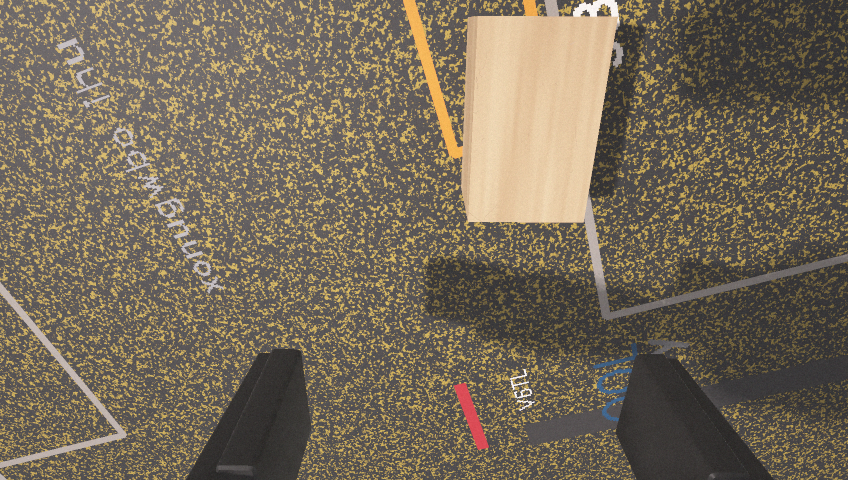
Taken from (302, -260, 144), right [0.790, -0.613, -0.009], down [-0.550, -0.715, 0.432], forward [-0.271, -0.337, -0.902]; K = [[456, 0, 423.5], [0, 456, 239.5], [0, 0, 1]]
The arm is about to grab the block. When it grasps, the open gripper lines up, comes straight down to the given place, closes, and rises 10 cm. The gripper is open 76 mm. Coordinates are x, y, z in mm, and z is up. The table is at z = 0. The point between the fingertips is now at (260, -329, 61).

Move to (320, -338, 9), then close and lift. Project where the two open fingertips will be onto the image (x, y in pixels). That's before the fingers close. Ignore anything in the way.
(502, 199) and (745, 202)

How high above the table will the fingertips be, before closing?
9 mm

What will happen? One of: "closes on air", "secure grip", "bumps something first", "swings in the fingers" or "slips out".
bumps something first
